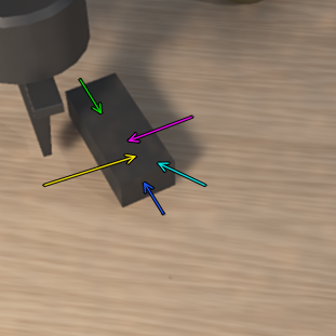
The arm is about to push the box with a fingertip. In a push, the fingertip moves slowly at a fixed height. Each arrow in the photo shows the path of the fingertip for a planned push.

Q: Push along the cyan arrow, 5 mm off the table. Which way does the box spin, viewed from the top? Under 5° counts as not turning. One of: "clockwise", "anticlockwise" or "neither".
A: clockwise
